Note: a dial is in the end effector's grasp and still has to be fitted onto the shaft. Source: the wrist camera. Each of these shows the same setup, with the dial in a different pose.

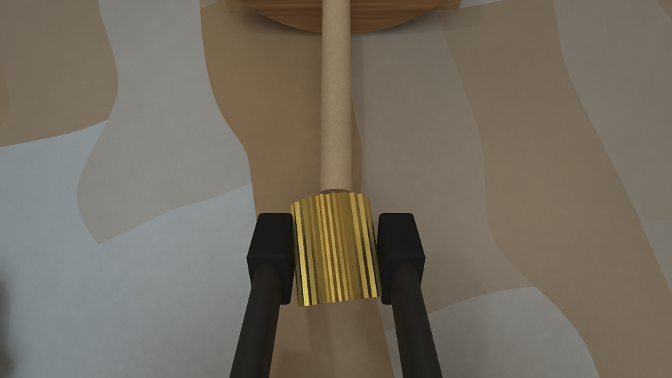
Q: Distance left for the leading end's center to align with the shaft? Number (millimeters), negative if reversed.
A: -2

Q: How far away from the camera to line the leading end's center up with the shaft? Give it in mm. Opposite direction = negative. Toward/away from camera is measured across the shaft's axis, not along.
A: 0

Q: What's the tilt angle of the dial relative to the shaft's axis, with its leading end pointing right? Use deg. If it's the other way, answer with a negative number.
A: -7

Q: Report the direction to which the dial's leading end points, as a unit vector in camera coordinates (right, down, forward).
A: [-0.12, -0.95, 0.28]

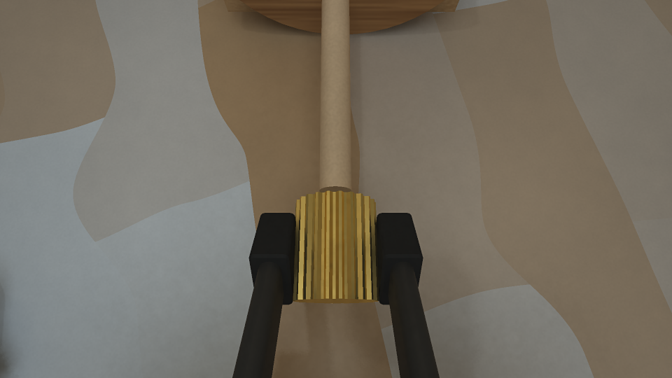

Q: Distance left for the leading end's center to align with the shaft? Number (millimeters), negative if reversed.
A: 0

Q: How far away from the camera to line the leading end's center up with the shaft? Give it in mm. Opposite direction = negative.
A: 0

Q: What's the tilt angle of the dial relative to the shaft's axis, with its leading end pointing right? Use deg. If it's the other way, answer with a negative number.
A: 0

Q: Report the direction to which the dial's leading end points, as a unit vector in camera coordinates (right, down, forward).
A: [0.00, -0.94, 0.33]

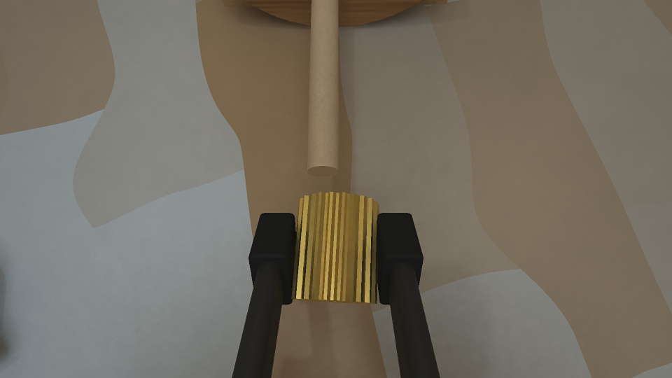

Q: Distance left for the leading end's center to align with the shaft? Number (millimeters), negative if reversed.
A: 4

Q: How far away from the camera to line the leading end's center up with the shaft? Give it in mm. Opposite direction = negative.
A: 1

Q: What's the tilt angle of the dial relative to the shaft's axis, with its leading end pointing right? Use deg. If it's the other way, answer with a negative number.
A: 3

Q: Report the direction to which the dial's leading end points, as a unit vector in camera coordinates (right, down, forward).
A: [0.05, -0.95, 0.31]

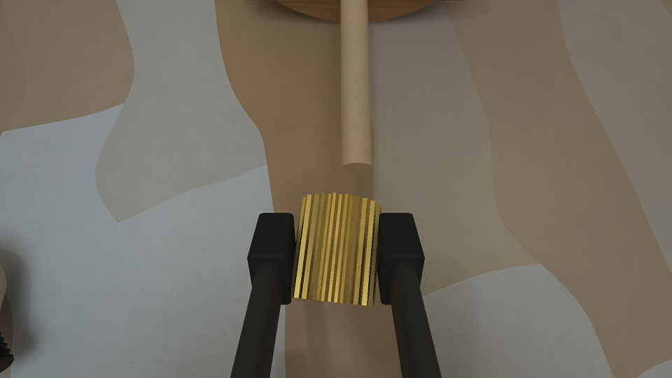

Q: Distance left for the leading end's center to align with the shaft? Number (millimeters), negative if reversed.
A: -4

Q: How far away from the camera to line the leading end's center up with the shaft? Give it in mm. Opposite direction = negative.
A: 2

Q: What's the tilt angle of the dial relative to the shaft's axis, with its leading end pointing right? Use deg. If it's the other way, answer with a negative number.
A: 6

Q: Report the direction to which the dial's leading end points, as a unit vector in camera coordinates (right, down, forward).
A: [0.11, -0.96, 0.28]

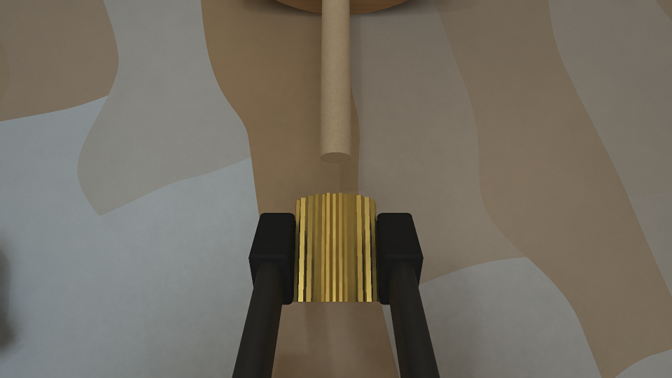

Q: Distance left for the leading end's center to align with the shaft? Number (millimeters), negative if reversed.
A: 0

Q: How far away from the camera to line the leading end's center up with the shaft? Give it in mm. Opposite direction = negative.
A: 0

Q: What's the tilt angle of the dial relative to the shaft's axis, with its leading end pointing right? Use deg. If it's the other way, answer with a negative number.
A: 0

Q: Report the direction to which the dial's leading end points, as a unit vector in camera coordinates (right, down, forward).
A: [0.00, -0.96, 0.29]

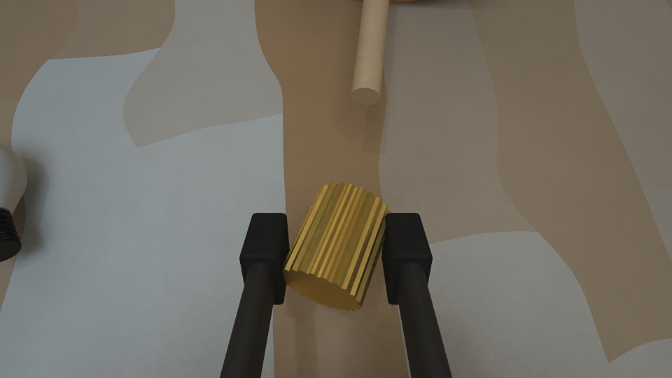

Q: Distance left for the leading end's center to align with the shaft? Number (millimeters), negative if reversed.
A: 0

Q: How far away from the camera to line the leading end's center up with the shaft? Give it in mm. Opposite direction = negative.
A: -2

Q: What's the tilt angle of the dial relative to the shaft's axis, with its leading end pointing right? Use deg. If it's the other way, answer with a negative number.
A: 14

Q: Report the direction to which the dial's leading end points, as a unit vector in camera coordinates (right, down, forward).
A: [0.36, -0.78, 0.51]

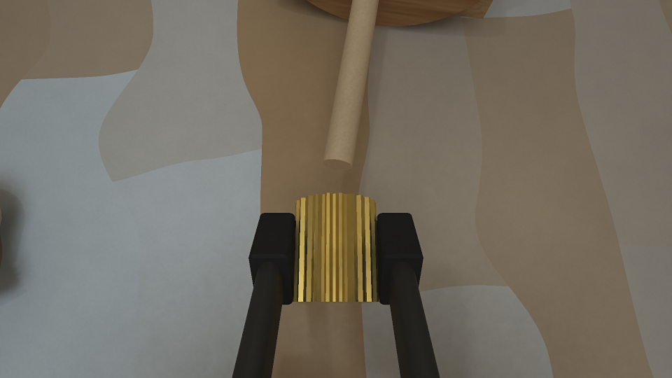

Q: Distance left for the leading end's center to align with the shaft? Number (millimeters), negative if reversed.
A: 1

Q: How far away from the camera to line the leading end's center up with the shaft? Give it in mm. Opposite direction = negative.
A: 5

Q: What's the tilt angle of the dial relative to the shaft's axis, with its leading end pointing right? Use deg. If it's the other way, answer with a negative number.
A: -9

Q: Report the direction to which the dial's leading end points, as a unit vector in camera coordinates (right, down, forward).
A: [0.00, -0.96, 0.29]

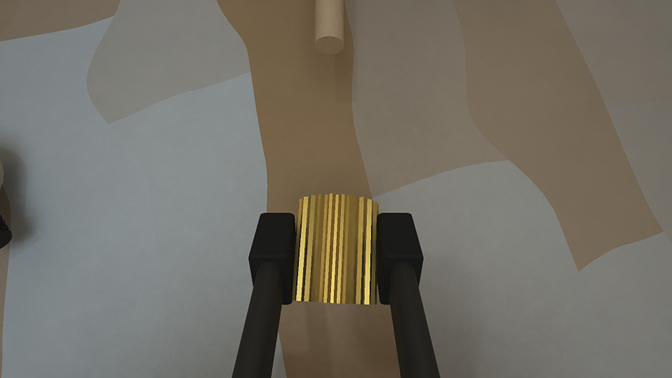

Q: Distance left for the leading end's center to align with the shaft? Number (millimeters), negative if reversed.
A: 2

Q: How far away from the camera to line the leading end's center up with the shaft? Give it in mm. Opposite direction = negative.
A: 0

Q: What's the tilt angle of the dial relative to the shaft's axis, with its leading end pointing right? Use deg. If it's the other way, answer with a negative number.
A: 3

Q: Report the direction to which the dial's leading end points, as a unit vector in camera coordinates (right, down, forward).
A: [0.05, -0.96, 0.26]
